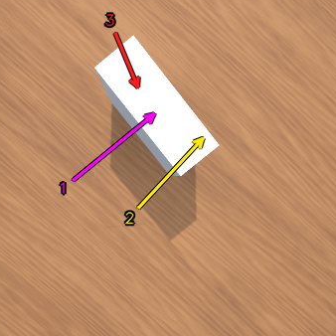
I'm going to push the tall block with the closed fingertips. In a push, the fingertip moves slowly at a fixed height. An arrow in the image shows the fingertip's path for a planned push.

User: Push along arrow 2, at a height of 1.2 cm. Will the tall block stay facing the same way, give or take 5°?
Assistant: No.
